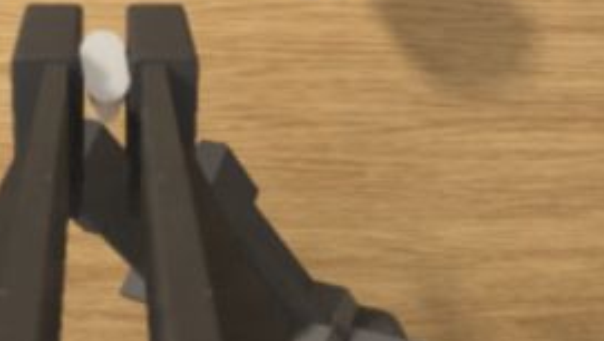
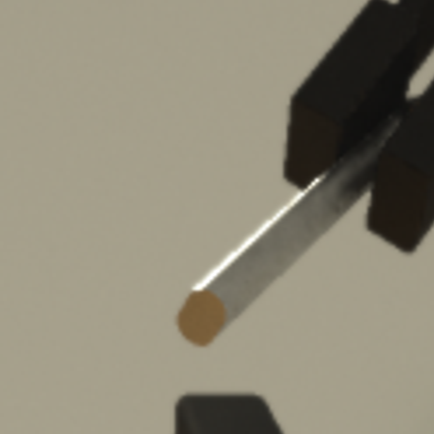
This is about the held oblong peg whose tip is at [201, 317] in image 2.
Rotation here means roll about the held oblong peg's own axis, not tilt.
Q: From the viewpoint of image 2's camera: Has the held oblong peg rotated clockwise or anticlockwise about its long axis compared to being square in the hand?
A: Clockwise
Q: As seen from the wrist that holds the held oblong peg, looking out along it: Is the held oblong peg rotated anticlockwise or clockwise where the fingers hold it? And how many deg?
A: 9° anticlockwise
